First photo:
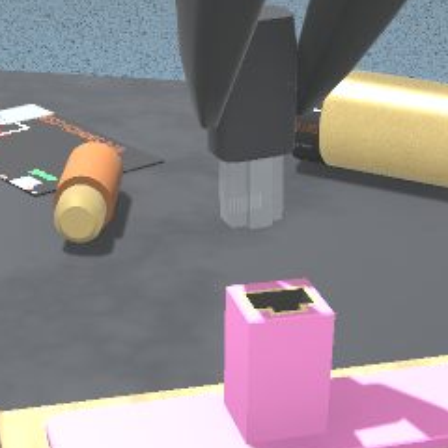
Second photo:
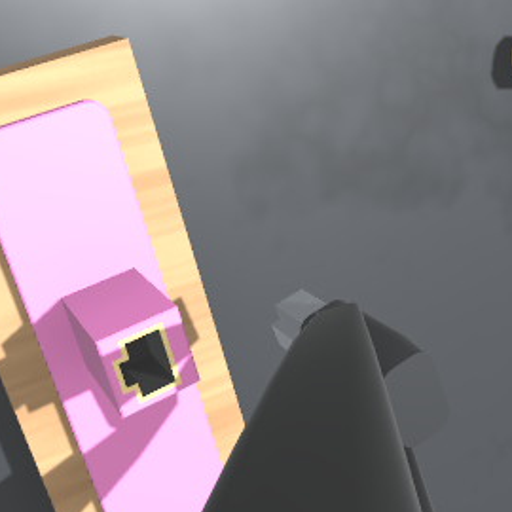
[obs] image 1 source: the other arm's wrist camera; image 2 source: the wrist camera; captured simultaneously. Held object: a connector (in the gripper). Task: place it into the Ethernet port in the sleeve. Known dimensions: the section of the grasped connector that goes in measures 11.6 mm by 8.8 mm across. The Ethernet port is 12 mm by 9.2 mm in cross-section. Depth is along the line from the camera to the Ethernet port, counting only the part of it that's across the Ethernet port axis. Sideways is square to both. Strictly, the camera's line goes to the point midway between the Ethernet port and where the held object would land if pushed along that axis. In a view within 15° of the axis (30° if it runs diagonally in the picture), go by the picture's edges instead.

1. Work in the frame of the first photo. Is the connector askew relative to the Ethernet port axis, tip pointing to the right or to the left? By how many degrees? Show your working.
Tip at x=251, y=218
30 mm back along its center line: x=251, y=77
If it were straight, that would be at x=254, y=77
The difference has a component of 3.7 px to the left
At about 5.01 px/mm, that's 3.7 / 5.01 = 0.7 mm
Its tail end leans asin(0.7 / 30) = 1° that way, so its tip points to the right
Answer: 1 deg right
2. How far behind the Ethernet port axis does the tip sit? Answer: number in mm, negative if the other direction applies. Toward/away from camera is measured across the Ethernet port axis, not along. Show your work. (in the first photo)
The first photo: tip at x=251, y=218, Ethernet port at x=279, y=298
The second photo: tip at x=297, y=320, Ethernet port at x=150, y=363
Let g be the gap along the axis, d the offset away from the first photo's camera, and s the offset to the right in the first photo
s ≈ -6.3 mm
In the first photo it looks 16.7 mm out along the axis: 0.9 g + 0.43 d + 0.01 s = 16.7
In the second photo it looks 27.0 mm across the axis (right is positive): 0.8 d - 0.6 s = 27.0
Solving: g = 4.8 mm, d = 29.0 mm
Answer: 29.0
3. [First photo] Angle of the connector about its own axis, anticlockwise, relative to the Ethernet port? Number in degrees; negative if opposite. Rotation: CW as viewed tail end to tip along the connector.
7
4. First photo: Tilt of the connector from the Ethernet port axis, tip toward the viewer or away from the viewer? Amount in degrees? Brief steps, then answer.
Tip at x=251, y=218
30 mm back along its center line: x=251, y=77
If it were straight, that would be at x=254, y=77
The difference has a component of 0.5 px toward the viewer
At about 1.4 px/mm, that's 0.5 / 1.4 = 0.4 mm
Its tail end leans asin(0.4 / 30) = 1° that way, so its tip points away from the viewer
Answer: 1 deg away
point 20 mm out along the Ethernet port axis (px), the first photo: x=283, y=201
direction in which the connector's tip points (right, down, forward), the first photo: [0.02, 0.83, 0.56]
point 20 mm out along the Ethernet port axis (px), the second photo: x=188, y=405
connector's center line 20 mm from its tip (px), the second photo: x=347, y=353
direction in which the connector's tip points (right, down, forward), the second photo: [-0.50, -0.18, 0.85]
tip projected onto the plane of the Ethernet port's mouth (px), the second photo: x=287, y=312
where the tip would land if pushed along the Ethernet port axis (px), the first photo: x=250, y=239
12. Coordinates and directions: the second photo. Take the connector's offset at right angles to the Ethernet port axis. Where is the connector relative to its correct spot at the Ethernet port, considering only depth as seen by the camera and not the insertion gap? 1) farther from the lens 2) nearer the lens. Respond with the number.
1
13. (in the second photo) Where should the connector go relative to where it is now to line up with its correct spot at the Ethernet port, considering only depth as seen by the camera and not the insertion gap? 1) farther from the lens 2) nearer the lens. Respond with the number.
2
